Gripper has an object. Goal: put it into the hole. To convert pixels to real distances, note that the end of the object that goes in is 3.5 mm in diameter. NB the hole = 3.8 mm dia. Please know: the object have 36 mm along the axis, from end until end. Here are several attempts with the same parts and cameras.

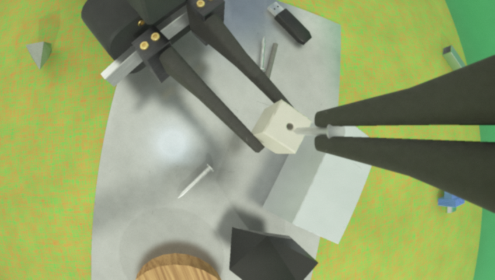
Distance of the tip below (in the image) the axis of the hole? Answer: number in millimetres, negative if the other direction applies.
3

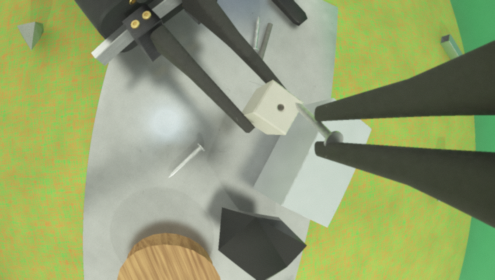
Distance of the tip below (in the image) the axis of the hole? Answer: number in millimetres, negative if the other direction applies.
0

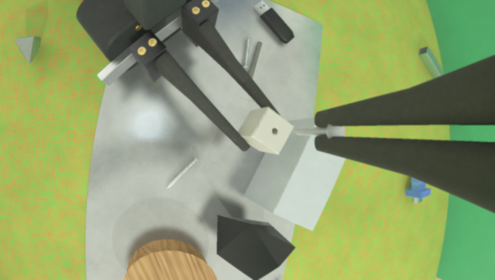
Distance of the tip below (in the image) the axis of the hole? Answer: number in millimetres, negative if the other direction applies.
0

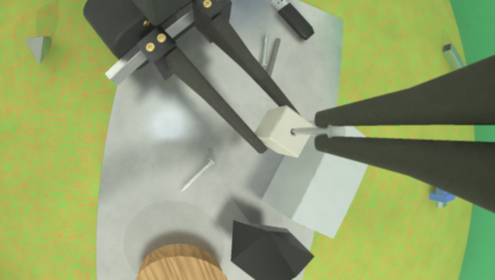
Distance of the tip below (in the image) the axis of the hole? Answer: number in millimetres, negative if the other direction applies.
0
